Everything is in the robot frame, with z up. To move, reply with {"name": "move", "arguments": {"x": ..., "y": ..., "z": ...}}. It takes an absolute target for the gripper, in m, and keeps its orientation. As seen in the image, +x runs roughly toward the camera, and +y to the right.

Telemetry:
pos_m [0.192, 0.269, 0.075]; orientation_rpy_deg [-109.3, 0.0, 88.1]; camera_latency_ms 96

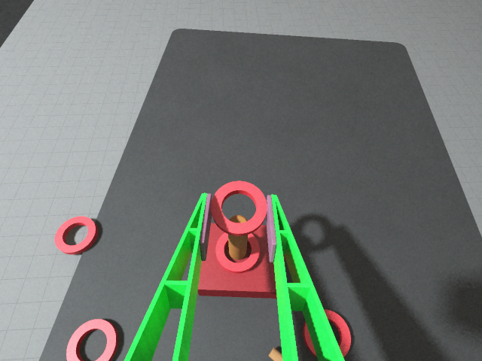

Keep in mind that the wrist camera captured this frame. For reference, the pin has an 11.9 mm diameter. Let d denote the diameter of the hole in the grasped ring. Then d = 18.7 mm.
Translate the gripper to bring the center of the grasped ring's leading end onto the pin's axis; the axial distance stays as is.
{"name": "move", "arguments": {"x": 0.198, "y": 0.269, "z": 0.075}}
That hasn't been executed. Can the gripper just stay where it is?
{"name": "move", "arguments": {"x": 0.192, "y": 0.269, "z": 0.075}}
